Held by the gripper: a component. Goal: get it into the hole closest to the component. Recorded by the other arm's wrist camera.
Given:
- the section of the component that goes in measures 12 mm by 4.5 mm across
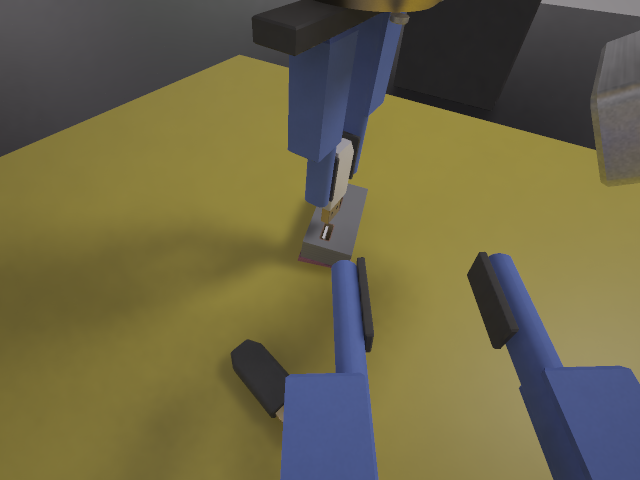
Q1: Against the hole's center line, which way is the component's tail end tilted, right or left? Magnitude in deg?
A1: left, 3.1°

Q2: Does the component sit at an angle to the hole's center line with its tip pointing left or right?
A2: right

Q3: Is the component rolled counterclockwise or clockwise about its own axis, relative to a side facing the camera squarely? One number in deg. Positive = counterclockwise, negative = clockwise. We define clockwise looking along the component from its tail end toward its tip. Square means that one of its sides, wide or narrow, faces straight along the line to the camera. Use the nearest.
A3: -23.1

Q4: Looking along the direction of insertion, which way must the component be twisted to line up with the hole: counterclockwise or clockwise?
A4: counterclockwise

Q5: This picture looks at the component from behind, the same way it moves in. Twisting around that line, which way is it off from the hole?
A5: Clockwise.

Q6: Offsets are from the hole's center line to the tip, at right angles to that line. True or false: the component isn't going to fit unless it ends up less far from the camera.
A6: True
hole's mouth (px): [327, 231]
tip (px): [329, 216]
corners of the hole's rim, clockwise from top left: [325, 222], [333, 225], [328, 240], [319, 238]
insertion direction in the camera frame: [-0.13, 0.64, 0.76]
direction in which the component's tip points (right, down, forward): [-0.08, 0.65, 0.75]
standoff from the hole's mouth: 10 mm
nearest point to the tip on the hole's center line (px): [329, 219]
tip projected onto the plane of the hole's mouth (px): [326, 228]
